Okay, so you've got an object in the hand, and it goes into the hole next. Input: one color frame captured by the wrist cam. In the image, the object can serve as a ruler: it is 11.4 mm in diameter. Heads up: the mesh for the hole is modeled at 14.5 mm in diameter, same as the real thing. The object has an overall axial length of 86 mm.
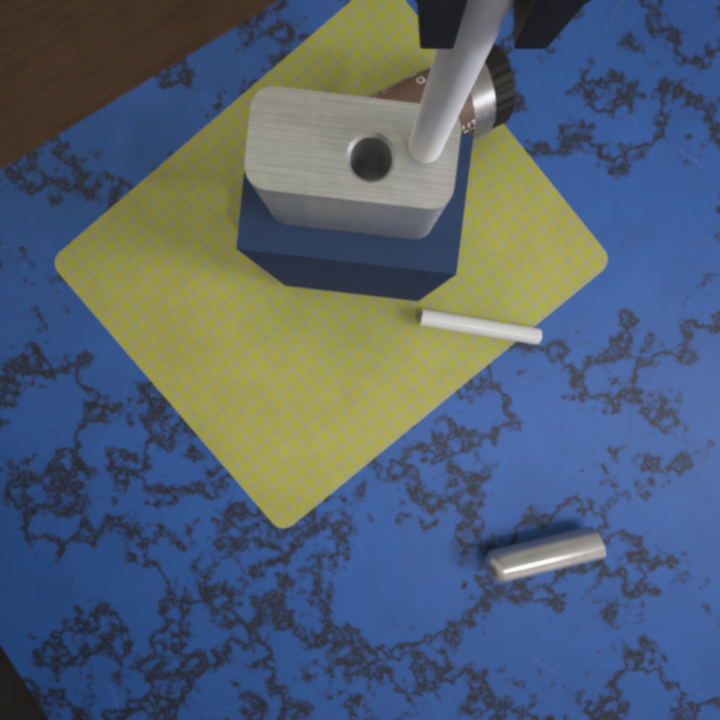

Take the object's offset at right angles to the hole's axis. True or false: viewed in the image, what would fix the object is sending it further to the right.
False
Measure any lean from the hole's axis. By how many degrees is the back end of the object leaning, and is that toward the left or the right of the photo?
2°, toward the right.
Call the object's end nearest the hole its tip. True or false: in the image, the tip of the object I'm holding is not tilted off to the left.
False
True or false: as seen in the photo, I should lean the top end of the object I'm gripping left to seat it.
True
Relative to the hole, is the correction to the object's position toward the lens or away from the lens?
Toward the lens
